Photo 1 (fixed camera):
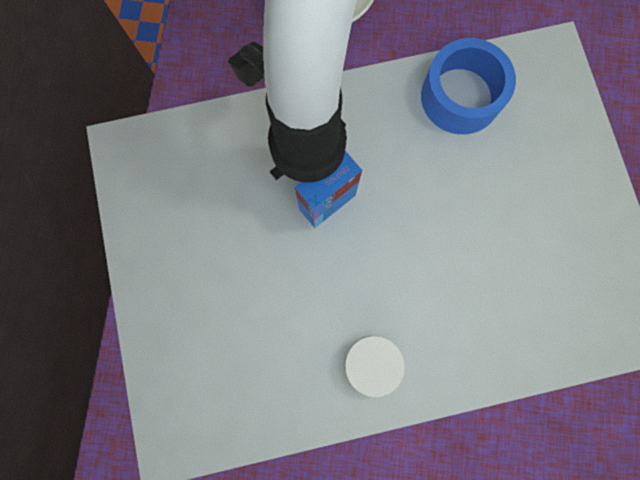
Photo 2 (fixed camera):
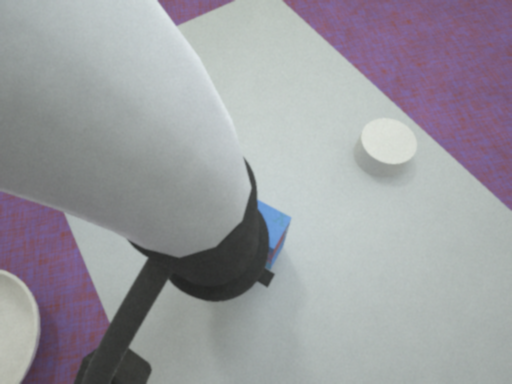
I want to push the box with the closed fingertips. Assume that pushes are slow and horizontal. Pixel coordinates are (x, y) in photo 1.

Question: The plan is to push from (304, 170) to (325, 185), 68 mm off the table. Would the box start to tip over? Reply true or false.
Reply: true
